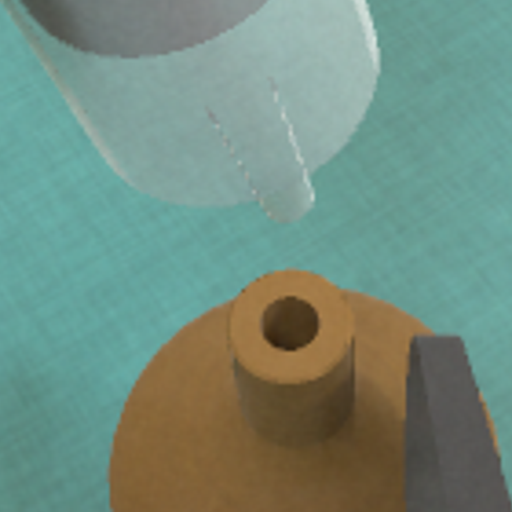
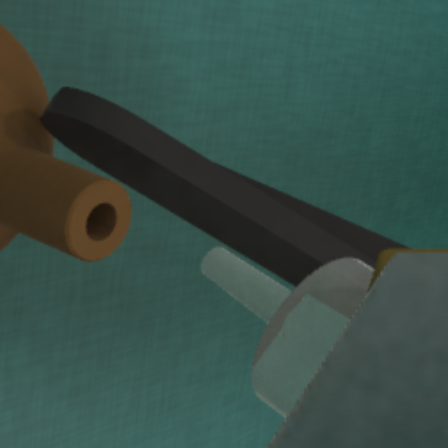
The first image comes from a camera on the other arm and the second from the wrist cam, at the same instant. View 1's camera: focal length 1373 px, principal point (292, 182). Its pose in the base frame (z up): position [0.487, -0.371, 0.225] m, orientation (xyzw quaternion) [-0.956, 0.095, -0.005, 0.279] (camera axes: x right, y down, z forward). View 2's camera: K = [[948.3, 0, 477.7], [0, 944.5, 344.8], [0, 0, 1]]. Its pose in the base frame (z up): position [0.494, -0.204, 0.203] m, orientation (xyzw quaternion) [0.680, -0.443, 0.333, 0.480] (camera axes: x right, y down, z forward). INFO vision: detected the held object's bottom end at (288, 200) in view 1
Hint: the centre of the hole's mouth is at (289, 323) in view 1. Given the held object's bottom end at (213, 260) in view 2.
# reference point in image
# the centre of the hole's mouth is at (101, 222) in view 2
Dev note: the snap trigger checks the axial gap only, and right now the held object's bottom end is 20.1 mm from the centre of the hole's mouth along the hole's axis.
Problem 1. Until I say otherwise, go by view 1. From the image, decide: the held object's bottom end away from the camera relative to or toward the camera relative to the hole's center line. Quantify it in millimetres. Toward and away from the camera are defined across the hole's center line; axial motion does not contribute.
1.2 mm away
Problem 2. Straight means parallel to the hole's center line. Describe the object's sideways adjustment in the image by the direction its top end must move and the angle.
Right, 10.6°
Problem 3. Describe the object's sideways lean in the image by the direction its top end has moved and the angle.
Left, 10.6°
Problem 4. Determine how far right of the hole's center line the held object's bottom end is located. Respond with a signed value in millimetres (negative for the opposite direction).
0.9
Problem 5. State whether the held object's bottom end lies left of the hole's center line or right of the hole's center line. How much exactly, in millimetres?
0.9 mm right
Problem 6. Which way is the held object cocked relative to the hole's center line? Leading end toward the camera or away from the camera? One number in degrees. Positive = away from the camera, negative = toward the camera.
0.7
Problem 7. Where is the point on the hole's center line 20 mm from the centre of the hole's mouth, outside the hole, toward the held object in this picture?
(278, 214)
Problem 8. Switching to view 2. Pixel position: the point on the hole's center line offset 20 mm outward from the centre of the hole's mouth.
(213, 269)
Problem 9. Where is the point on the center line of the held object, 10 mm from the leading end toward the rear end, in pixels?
(267, 298)
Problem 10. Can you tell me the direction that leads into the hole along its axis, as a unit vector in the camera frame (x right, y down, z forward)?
[-0.88, -0.36, 0.32]
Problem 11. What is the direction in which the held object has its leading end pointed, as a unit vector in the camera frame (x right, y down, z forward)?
[-0.79, -0.52, 0.32]
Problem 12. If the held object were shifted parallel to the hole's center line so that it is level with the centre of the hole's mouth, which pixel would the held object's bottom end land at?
(99, 213)
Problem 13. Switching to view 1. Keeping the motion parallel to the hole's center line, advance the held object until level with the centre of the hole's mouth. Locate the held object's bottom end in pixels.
(298, 311)
